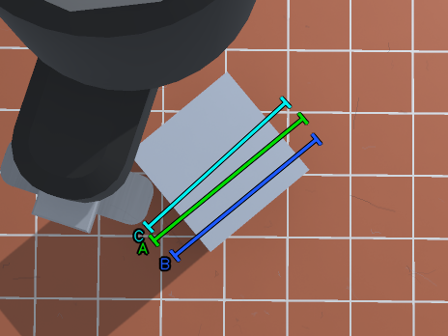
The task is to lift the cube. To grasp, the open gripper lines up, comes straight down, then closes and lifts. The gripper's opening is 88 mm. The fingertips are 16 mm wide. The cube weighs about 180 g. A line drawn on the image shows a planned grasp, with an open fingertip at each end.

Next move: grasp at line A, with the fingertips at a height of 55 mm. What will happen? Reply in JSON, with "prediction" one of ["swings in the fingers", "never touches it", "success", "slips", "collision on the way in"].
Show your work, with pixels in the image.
Open fingertips: (154, 240) and (302, 118)
Way in: clear.
The fingers overlap it by 3 mm from their tips.
Width at the pads: 57 mm
Once gripped, the pads press on it head-on.
Weight: about 180 g
Center of mass: (217, 165), 9 mm horizontally from the middle of where it's gripped
The pads can hold that.
Answer: {"prediction": "success"}
